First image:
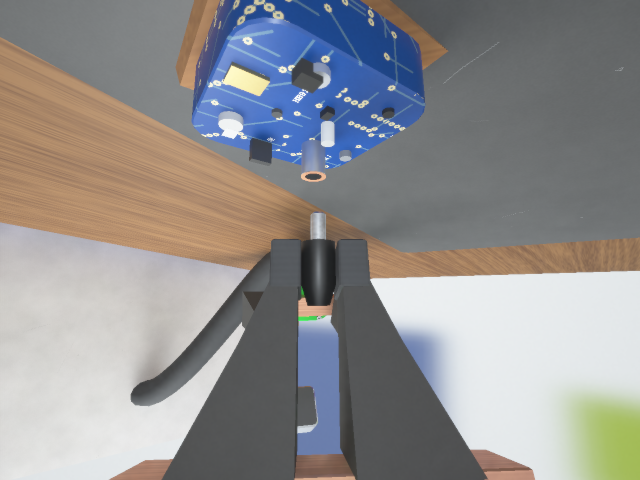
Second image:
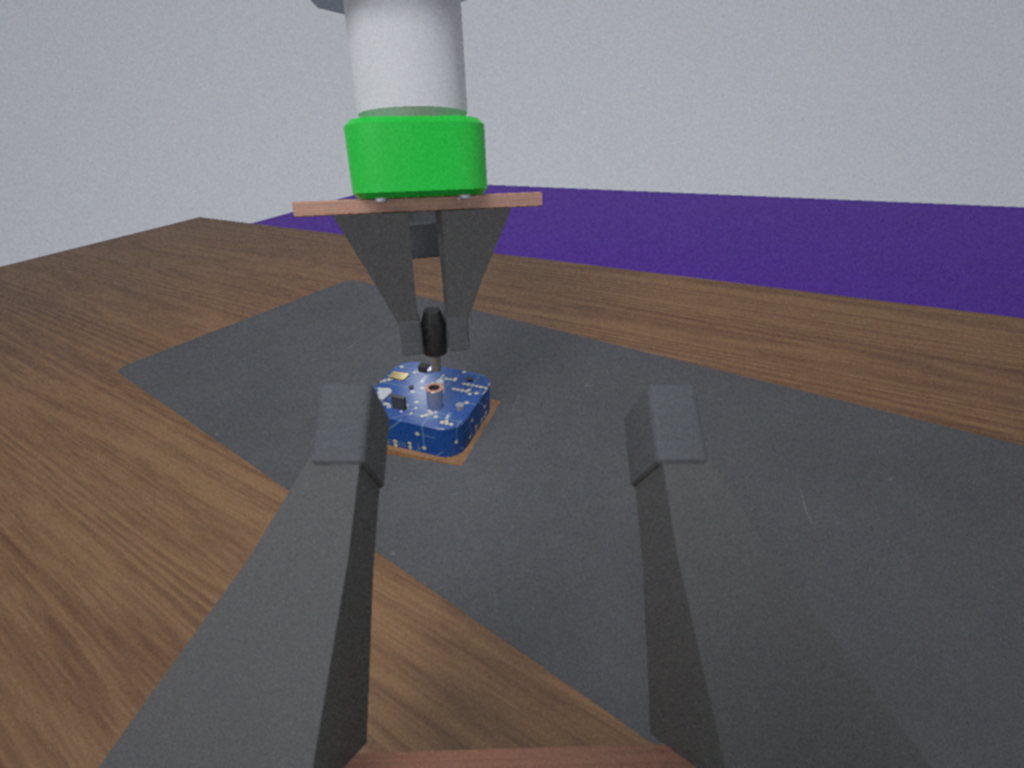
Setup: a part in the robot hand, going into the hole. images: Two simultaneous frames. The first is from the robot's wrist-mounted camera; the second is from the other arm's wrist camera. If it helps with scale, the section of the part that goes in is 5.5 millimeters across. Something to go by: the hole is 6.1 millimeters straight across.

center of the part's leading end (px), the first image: [318, 212]
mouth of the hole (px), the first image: [313, 176]
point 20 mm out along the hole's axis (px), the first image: [313, 230]
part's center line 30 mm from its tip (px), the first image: [318, 296]
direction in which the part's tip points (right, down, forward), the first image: [-0.01, -0.98, 0.19]
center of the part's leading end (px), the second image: [436, 370]
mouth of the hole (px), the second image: [434, 387]
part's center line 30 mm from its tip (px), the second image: [432, 316]
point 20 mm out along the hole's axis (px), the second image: [431, 354]
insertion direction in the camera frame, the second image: [-0.01, 0.84, 0.54]
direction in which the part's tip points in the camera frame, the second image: [-0.01, 0.84, 0.54]
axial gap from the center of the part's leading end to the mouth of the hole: 12.4 mm
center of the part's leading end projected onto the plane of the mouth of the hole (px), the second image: [438, 391]
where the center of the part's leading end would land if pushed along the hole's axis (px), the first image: [318, 180]

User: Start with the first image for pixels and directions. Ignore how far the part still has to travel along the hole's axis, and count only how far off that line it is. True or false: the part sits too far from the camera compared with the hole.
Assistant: True

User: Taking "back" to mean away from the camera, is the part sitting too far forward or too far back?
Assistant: too far back

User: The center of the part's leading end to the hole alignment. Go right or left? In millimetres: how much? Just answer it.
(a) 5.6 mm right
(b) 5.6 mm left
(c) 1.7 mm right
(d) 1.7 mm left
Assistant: d

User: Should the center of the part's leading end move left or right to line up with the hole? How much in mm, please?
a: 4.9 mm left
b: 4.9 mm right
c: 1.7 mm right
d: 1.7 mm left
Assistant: d

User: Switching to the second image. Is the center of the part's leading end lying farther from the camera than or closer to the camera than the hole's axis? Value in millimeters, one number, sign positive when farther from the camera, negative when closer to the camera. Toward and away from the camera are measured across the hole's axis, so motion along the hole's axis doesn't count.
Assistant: -3.6

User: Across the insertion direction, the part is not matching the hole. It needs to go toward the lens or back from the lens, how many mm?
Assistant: Back from the lens, 3.6 mm.
